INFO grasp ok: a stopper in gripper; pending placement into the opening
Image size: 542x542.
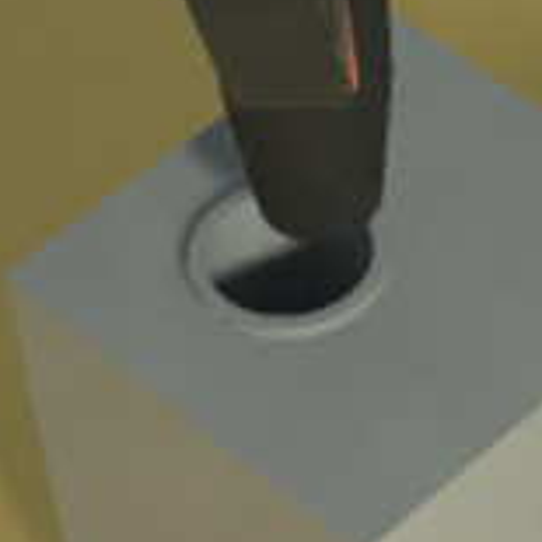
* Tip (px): (320, 195)
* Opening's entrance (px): (289, 252)
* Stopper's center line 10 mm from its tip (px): (311, 122)
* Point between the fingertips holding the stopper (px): (312, 16)
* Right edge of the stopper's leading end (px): (382, 187)
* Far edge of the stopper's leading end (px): (314, 150)
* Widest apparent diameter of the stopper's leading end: 127 px
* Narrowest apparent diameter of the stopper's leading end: 91 px
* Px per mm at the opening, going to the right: 10.3
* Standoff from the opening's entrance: 7.6 mm
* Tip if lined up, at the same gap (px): (282, 199)
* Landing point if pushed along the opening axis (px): (326, 248)
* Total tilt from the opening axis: 0°
